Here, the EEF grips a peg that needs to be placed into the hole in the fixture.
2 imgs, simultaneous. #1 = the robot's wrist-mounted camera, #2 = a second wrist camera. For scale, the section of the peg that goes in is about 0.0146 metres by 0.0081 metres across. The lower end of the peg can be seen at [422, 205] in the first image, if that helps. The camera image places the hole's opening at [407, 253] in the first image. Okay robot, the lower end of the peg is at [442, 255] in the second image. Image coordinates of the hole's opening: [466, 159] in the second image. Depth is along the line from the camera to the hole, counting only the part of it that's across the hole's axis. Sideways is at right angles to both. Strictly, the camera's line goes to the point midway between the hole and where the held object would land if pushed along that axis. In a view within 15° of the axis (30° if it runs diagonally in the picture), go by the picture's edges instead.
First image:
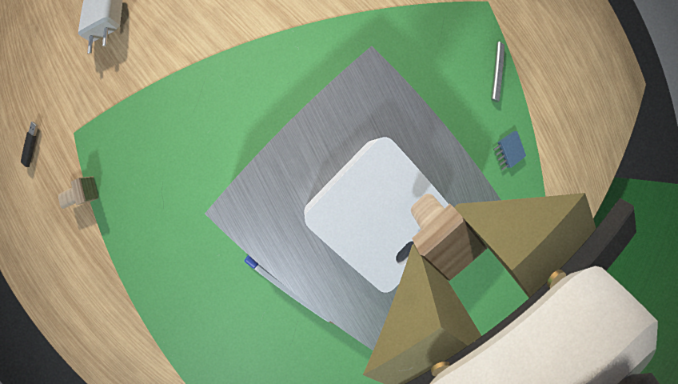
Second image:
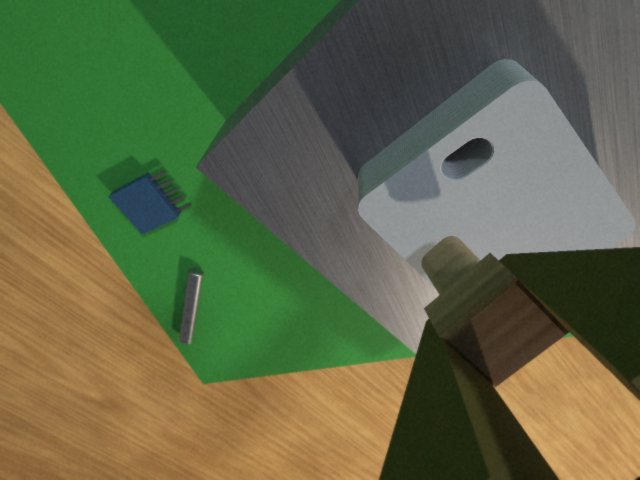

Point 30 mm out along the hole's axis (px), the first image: [431, 273]
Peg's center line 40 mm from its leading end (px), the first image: [452, 247]
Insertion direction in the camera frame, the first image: [-0.14, -0.11, 0.98]
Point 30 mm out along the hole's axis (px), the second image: [493, 216]
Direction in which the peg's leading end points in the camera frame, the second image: [-0.03, -0.36, 0.93]
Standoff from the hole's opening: 9.4 mm
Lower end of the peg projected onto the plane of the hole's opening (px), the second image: [437, 237]
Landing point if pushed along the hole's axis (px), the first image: [415, 202]
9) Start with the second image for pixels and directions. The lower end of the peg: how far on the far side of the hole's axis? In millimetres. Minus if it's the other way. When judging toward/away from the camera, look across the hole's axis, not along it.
+23.8
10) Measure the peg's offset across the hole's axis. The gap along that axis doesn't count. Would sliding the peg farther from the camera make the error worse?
Yes
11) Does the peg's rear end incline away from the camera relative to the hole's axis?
No
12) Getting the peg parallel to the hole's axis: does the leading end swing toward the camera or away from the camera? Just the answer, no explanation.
Toward
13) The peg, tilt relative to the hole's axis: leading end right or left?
Left
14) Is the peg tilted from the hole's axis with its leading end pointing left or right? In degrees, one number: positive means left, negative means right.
+12
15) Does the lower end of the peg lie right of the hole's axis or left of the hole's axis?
Left
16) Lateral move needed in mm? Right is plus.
15.4 mm
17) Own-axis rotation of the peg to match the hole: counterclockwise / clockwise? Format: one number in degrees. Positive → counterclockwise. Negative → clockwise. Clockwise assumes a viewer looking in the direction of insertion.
-2
